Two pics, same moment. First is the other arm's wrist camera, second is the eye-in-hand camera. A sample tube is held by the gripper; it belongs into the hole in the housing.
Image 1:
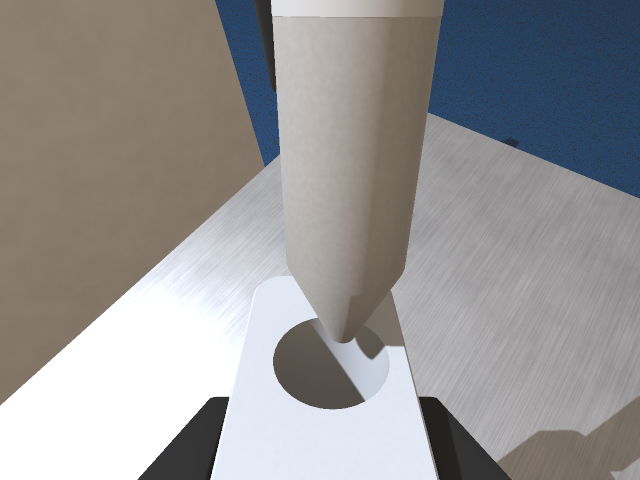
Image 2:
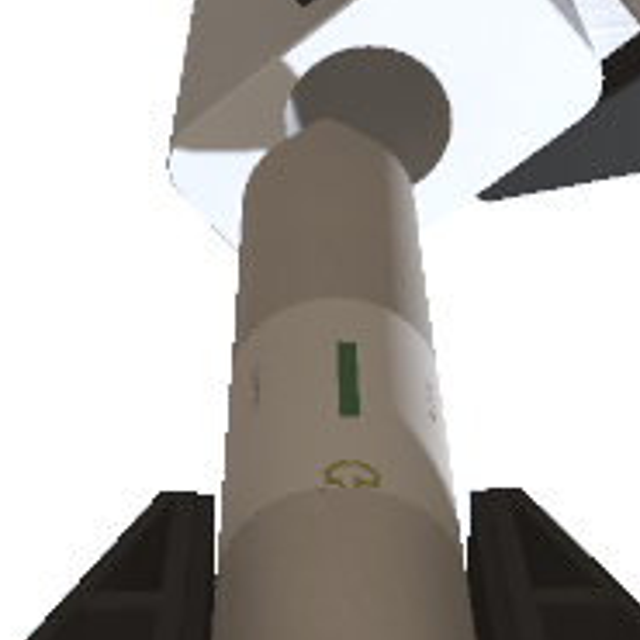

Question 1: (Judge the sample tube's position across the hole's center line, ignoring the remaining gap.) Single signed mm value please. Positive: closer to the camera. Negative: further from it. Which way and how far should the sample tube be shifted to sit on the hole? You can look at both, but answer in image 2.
1
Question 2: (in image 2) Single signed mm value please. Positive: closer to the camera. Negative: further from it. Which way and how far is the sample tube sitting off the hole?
-1
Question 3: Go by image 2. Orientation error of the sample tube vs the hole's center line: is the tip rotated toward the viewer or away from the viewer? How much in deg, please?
0 degrees
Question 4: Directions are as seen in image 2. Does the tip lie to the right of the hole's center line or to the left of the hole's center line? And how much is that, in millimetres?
6 mm left
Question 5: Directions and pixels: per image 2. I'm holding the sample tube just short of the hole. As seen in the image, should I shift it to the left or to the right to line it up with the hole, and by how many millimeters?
To the right, 6 mm
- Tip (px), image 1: (342, 333)
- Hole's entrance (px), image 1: (331, 356)
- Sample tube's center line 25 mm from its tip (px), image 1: (346, 225)
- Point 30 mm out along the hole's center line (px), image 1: (334, 217)
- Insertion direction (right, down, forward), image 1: [0.00, 0.85, 0.52]
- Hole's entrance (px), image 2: (368, 123)
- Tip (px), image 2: (326, 137)
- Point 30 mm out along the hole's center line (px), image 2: (378, 241)
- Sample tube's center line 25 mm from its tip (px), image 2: (329, 234)
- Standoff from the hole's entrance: 1 mm
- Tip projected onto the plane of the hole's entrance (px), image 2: (326, 134)
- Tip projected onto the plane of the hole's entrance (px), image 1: (341, 336)
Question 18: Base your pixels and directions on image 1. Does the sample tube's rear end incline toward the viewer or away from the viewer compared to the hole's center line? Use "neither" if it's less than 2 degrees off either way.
neither
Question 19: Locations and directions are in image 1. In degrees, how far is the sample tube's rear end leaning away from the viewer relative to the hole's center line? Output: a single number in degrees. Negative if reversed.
0
